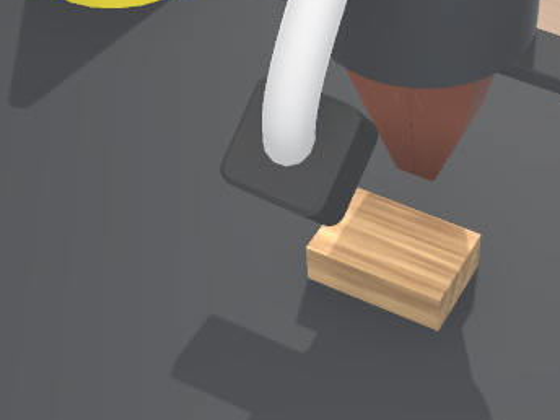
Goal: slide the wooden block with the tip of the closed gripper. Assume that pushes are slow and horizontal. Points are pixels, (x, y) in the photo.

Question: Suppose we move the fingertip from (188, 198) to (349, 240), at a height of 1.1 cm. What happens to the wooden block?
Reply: It slides along with almost no turn.
